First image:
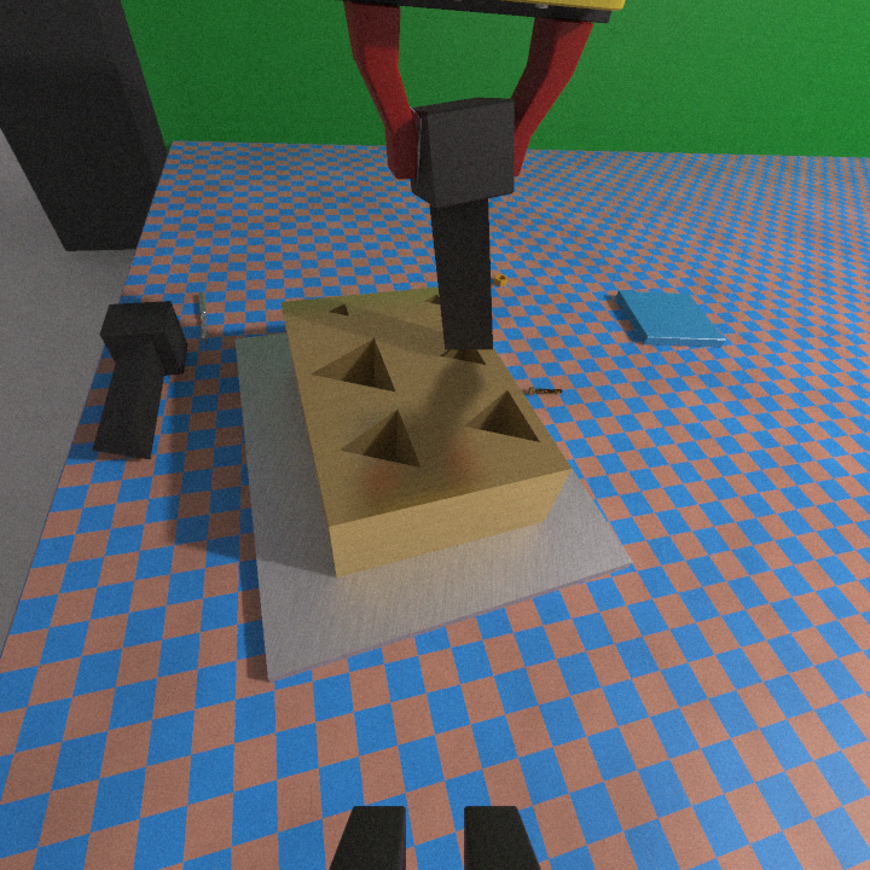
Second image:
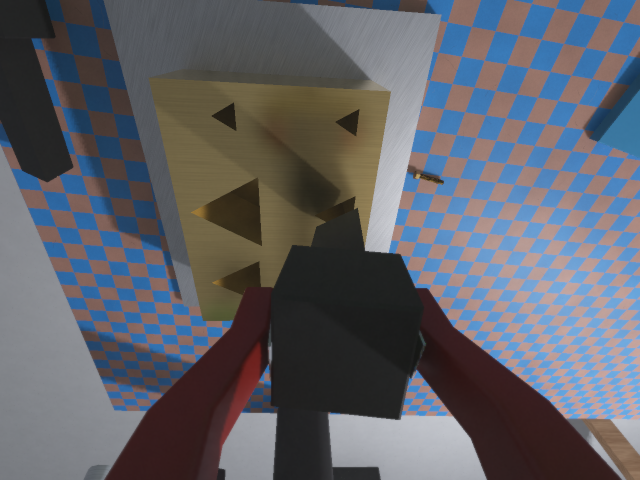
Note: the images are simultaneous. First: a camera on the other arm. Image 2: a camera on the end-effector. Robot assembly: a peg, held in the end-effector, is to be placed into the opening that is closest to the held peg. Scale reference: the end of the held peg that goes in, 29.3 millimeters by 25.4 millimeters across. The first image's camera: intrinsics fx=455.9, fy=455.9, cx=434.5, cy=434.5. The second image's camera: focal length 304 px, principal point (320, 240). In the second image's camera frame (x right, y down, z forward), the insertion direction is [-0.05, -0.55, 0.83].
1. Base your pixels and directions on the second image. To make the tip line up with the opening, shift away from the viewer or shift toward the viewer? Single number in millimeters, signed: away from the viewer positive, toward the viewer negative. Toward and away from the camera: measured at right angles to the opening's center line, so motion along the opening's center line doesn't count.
-3.9
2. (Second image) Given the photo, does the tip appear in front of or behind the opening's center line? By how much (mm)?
behind, 3.9 mm
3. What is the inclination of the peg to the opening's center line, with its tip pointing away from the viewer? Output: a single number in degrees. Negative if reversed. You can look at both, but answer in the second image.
14.4
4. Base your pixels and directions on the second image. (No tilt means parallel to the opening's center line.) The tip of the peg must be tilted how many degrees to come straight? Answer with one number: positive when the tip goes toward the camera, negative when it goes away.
+14.4°
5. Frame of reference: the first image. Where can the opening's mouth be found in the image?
(465, 352)
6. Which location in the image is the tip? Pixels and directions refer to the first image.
(470, 343)
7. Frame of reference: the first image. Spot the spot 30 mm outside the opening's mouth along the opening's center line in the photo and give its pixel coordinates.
(472, 311)
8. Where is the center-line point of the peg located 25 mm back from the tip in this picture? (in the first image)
(468, 305)
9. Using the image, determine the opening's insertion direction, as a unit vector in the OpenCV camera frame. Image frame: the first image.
[-0.10, 0.66, 0.75]
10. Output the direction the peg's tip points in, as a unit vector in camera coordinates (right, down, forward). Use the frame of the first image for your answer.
[0.11, 0.77, 0.63]
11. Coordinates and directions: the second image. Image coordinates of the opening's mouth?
(340, 216)
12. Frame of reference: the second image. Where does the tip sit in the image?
(342, 228)
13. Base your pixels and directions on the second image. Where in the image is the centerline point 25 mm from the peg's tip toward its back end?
(342, 241)
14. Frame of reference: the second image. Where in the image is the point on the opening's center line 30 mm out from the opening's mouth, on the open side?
(345, 241)
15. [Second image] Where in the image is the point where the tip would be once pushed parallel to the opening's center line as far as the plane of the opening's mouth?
(340, 221)
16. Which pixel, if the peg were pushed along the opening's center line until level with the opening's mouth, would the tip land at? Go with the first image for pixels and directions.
(468, 355)
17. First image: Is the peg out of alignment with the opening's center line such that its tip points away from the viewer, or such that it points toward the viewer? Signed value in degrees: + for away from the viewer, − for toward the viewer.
-7.5
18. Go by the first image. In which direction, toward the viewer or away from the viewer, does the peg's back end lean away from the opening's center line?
away
